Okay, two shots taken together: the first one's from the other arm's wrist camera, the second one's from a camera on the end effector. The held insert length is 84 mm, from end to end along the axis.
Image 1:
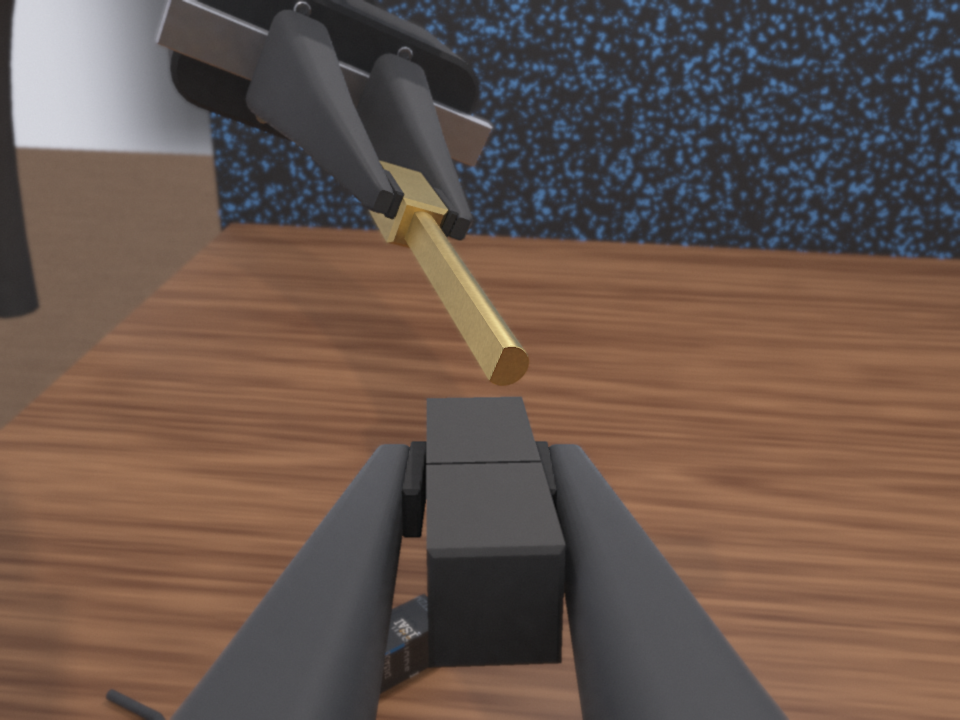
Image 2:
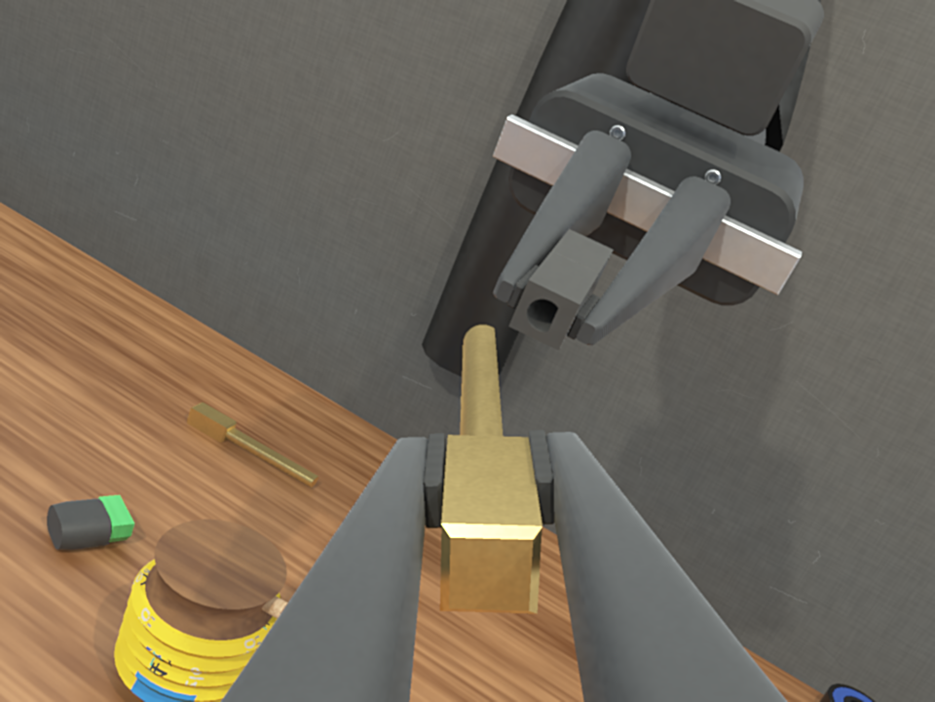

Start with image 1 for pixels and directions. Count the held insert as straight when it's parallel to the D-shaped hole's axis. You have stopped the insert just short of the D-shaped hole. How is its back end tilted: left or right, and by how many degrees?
Left, 12°
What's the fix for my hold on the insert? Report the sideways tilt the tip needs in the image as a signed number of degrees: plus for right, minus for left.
-12°
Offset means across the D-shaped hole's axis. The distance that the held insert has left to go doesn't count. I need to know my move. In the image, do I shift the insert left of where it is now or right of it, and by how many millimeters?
Left of it, 6.9 mm
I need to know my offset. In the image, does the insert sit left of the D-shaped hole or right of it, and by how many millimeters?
Right of it, 6.9 mm
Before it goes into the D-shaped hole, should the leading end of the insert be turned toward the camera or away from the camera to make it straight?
toward
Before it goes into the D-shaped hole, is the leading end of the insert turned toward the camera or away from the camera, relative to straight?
away
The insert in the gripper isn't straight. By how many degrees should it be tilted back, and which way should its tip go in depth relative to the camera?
16°, tip toward the camera
